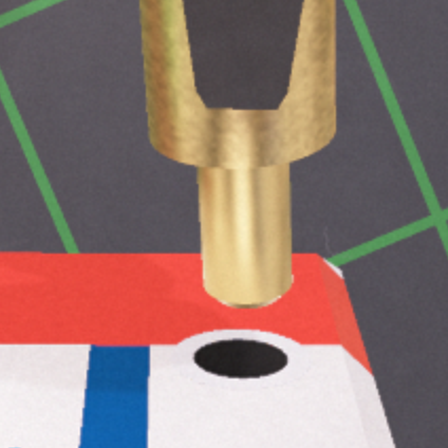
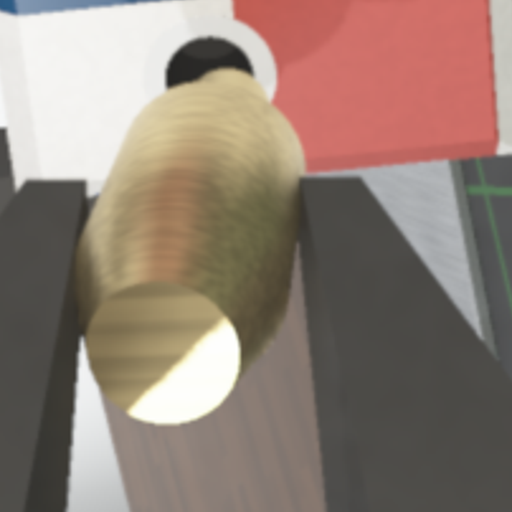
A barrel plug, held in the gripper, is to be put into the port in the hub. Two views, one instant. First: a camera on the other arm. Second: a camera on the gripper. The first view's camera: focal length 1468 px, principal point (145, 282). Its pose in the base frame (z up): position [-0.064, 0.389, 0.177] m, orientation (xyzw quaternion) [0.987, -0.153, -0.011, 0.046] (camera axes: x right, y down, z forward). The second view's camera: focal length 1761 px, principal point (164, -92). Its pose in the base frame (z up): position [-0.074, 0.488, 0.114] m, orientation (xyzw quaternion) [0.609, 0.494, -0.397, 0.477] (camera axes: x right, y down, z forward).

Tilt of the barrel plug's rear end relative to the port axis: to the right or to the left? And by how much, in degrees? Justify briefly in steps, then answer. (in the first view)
Tip at (248, 293)
10 mm back along its center line: (242, 146)
If it were straight, that would be at (252, 139)
The difference has a component of 9.8 px to the left
At about 16.84 px/mm, that's 9.8 / 16.84 = 0.6 mm
Its rear end leans asin(0.6 / 10) = 3° that way, so its tip points to the right
Final answer: 3° left
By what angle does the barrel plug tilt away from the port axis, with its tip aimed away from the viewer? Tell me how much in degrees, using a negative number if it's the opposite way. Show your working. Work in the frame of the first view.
Tip at (248, 293)
10 mm back along its center line: (242, 146)
If it were straight, that would be at (252, 139)
The difference has a component of 5.6 px toward the viewer
At about 4.8 px/mm, that's 5.6 / 4.8 = 1.2 mm
Its rear end leans asin(1.2 / 10) = 7° that way, so its tip points away from the viewer
Final answer: 7
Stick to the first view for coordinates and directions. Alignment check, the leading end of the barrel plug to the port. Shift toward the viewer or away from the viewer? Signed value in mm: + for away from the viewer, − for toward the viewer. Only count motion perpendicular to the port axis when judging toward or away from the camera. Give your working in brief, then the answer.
The first view: tip at (248, 293), port at (240, 358)
The second view: tip at (229, 105), port at (209, 78)
Let g be the gap along the axis, d the offset away from the first view's camera, and s the offset to the right in the first view
s ≈ 0.4 mm
In the first view it looks 4.1 mm out along the axis: 0.91 g + 0.42 d = 4.1
In the second view it looks 1.2 mm across the axis (right is positive): 1.0 d + 0.01 s = 1.2
Solving: g = 4.0 mm, d = 1.2 mm
Final answer: -1.2
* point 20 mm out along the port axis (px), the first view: (248, 43)
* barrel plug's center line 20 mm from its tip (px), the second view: (193, 234)
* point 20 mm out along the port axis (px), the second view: (214, 215)
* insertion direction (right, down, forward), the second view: [0.01, -0.29, 0.96]
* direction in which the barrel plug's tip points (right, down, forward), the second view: [0.13, -0.24, 0.96]
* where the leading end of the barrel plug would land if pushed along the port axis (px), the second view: (228, 82)
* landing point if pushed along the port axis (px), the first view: (246, 350)
